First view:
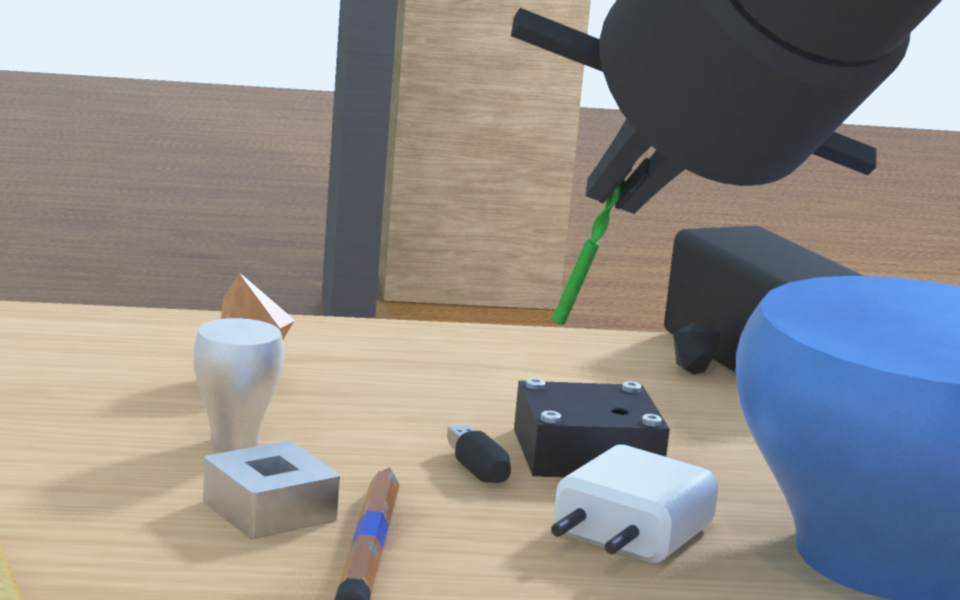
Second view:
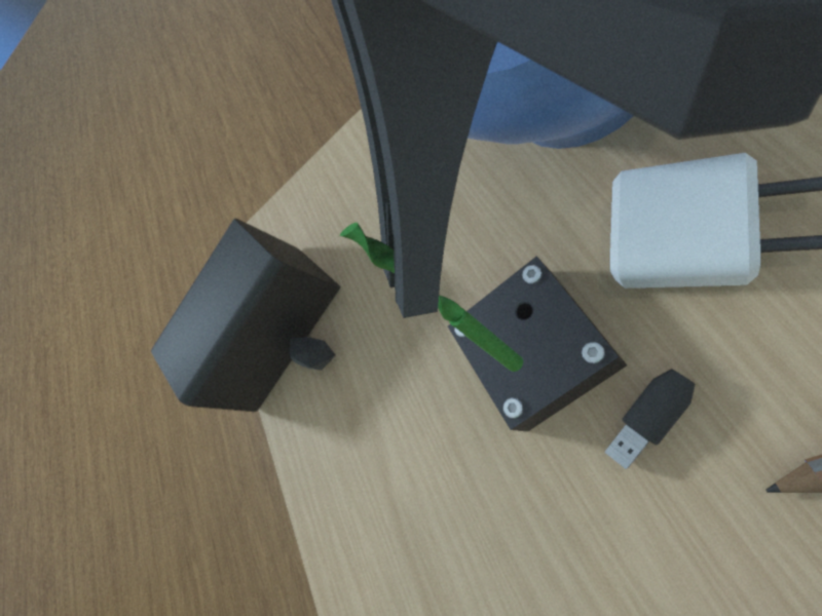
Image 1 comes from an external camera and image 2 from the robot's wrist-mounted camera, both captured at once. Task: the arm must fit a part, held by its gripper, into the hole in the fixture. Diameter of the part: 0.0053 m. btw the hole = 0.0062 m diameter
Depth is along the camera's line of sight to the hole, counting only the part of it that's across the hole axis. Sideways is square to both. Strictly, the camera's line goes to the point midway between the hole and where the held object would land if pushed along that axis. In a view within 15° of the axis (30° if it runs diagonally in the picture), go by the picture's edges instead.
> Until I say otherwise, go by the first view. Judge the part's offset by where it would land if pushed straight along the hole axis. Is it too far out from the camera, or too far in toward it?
Too far out from the camera, 1.7 mm.

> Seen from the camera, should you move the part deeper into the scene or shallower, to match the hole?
Shallower

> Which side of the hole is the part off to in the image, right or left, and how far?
Left, 25.5 mm

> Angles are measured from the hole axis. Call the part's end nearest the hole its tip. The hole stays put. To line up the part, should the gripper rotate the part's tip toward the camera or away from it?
Rotate the tip 4° away from the camera.

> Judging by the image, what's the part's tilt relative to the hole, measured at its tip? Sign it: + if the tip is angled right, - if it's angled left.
-17°

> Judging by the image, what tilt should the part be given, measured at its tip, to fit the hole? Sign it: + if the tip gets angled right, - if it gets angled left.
17°
